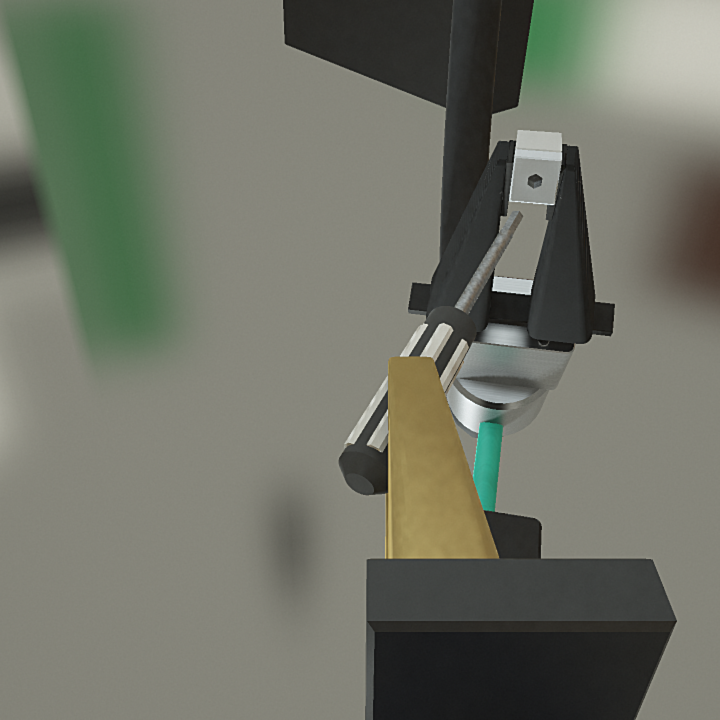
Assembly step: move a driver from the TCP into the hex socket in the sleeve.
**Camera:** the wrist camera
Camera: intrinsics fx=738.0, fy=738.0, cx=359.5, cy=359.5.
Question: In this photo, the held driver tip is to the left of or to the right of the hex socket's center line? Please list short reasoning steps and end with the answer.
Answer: Tip at (517, 215), hex socket at (534, 181)
Gap along the axis ≈ 7.1 mm
Pushed straight in, it lands at (518, 205)
Its miss has a component of 14.9 px to the left
Scale that way ≈ 3.55 px/mm
Offset = 14.9 / 3.55 = 4.2 mm
So: Left

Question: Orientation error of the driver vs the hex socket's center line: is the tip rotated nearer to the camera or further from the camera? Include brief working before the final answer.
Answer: Tip at (517, 215)
50 mm back along its center line: (454, 322)
If it were straight, that would be at (508, 306)
The difference has a component of 23.8 px further from the camera
At about 3.6 px/mm, that's 23.8 / 3.6 = 6.6 mm
Its rear end leans asin(6.6 / 50) = 8° that way, so its tip points nearer to the camera
So: Nearer

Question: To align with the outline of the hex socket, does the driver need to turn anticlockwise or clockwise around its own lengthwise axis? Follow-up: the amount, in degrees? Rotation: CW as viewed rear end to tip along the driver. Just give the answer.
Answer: Anticlockwise, 18 deg

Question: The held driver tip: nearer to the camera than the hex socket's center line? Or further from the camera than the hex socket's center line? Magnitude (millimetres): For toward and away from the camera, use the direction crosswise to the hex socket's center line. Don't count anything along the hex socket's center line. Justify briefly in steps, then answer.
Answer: Tip at (517, 215), hex socket at (534, 181)
Gap along the axis ≈ 7.1 mm
Pushed straight in, it lands at (518, 205)
Its miss has a component of 24.5 px further from the camera
Scale that way ≈ 3.29 px/mm
Offset = 24.5 / 3.29 = 7.4 mm
So: Further, 7.4 mm

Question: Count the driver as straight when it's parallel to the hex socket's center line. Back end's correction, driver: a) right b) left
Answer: a

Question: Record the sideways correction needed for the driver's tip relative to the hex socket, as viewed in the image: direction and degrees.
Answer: Left, 15°

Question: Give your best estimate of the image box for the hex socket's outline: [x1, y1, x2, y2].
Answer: [527, 174, 542, 188]

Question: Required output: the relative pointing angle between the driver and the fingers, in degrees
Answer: 27 deg
